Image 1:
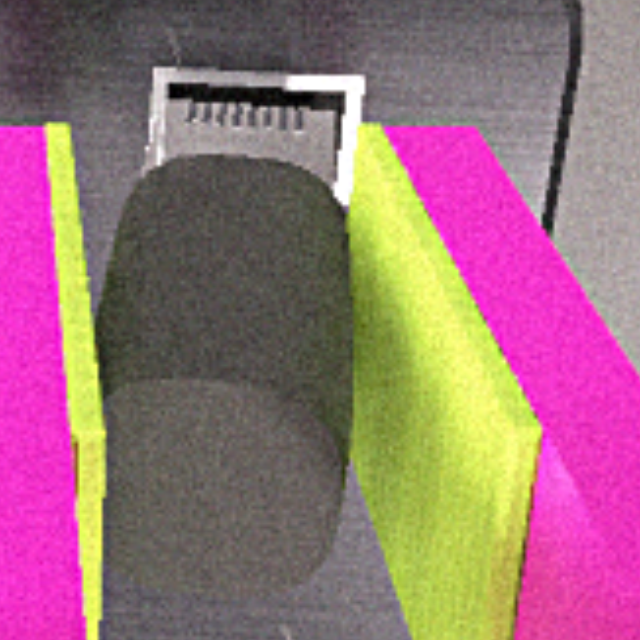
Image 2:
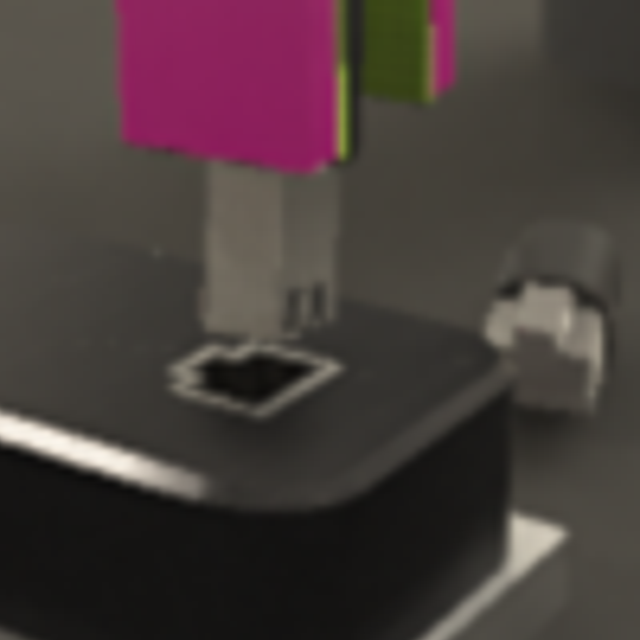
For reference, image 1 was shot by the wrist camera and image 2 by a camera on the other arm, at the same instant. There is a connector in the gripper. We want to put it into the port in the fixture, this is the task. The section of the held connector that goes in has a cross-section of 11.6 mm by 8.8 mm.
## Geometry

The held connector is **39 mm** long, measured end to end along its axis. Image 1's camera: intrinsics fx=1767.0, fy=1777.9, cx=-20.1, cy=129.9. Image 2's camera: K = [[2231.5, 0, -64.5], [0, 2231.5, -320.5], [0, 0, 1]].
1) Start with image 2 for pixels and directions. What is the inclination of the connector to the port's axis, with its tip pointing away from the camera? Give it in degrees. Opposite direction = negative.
-7
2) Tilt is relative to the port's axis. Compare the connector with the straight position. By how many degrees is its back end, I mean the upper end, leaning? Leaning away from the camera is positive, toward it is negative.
+7°
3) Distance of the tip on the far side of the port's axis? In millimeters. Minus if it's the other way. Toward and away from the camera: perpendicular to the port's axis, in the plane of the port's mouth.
0
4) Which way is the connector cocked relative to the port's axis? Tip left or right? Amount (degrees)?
left, 1 degree
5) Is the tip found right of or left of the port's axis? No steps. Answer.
right
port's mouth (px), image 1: (252, 135)
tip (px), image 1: (244, 149)
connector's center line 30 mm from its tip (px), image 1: (217, 386)
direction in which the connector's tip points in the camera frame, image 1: [0.18, -0.40, 0.90]
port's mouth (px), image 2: (257, 377)
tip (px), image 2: (270, 327)
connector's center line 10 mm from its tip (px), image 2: (275, 212)
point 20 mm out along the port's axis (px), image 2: (260, 154)
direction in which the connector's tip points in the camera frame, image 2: [-0.05, 1.00, -0.05]
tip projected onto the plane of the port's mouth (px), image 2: (270, 376)
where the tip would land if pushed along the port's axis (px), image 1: (239, 124)
